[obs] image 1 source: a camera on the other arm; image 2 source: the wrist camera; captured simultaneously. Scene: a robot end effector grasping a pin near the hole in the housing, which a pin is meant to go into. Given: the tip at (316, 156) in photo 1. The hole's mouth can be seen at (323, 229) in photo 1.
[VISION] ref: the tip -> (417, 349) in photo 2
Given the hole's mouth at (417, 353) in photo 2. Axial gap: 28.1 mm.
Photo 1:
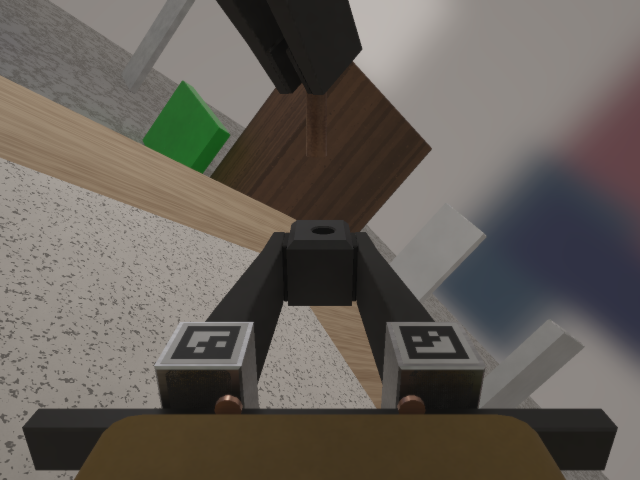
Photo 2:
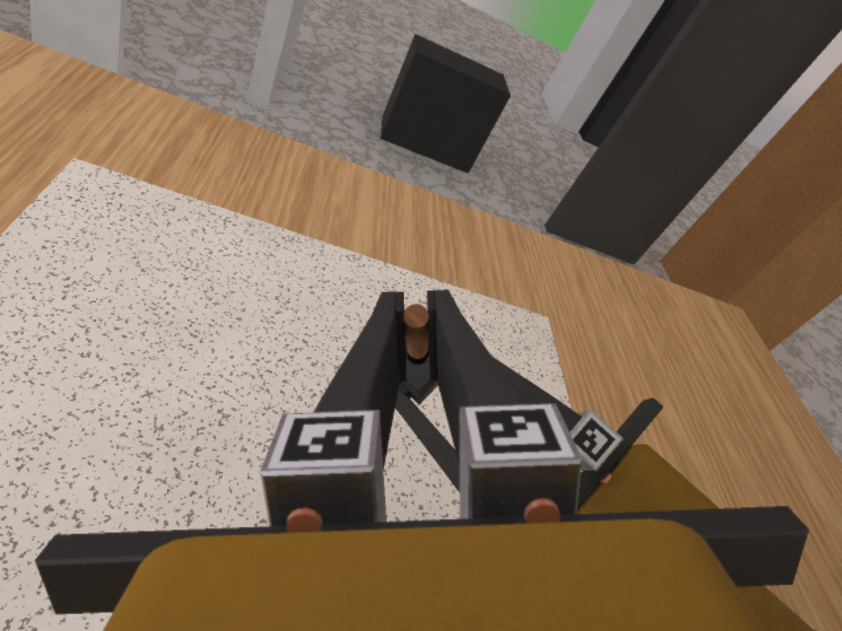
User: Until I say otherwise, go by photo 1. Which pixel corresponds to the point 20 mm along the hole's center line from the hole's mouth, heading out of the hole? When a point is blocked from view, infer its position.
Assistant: (323, 177)

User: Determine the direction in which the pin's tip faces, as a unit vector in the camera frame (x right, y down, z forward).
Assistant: [-0.01, 0.94, 0.35]

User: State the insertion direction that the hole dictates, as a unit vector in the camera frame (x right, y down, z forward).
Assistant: [0.00, 0.93, 0.36]

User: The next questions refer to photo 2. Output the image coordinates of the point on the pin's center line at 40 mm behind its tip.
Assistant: (416, 320)

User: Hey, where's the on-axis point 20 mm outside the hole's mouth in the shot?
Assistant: (417, 343)

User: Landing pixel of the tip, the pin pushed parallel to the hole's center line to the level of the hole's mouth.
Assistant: (417, 362)

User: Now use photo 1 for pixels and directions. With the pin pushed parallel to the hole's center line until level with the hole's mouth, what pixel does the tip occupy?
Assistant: (316, 232)

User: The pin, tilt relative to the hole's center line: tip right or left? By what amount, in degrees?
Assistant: left, 1°

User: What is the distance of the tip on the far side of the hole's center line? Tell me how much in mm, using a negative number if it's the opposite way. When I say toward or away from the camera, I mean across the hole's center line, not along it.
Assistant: -2.5

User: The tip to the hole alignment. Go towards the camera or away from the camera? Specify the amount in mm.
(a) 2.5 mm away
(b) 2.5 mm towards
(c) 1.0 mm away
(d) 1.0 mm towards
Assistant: a
